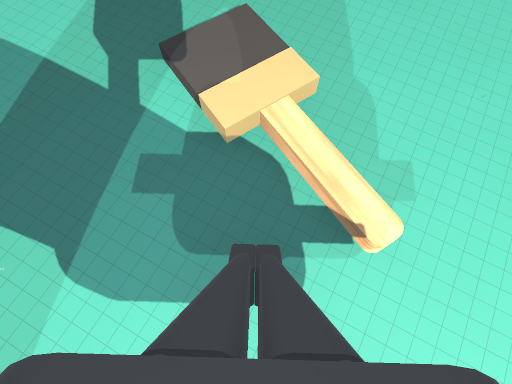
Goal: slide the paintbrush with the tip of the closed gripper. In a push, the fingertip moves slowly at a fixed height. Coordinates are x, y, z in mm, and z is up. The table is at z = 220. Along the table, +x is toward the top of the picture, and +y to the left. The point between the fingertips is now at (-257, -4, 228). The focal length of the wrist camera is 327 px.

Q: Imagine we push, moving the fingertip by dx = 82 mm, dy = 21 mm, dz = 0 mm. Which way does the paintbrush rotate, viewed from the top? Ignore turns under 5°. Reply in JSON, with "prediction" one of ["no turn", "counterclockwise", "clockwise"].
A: {"prediction": "clockwise"}
